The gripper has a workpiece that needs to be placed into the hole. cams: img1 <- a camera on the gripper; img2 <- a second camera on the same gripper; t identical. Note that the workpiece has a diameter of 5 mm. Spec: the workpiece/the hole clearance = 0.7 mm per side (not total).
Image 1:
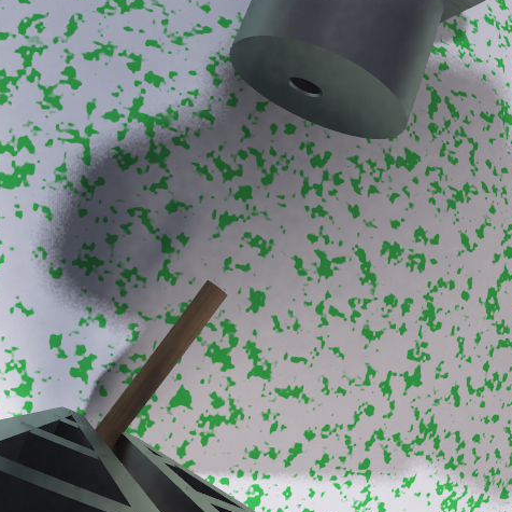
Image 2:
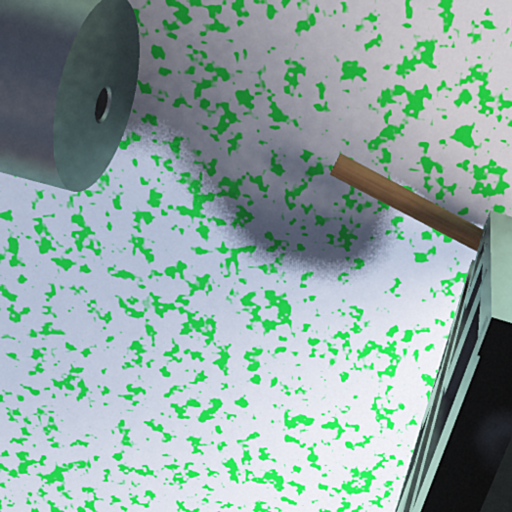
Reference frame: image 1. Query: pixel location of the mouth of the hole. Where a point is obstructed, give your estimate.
(305, 87)

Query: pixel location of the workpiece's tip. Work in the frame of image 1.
(217, 287)

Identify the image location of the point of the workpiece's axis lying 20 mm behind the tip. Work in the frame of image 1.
(156, 369)

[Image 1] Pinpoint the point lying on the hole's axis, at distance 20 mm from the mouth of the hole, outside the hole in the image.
(269, 174)

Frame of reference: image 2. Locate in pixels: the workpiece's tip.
(335, 163)

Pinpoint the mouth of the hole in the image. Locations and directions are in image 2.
(103, 104)

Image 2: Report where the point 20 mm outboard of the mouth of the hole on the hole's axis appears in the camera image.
(210, 135)

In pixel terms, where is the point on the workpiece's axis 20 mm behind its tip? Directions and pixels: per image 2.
(420, 208)

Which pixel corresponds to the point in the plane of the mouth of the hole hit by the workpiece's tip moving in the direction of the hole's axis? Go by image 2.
(111, 98)

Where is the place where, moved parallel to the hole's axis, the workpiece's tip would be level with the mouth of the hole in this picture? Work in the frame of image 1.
(300, 92)

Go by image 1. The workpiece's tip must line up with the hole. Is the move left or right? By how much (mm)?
0.5 mm right

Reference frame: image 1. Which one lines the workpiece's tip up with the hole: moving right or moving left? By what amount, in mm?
0.5 mm right

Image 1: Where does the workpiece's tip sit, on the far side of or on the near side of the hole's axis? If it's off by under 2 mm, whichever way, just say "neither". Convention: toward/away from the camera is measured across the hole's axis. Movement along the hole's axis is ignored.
Far side

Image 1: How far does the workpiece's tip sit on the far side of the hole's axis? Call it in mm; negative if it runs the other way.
+3.7

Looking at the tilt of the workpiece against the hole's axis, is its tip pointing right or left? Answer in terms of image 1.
Right
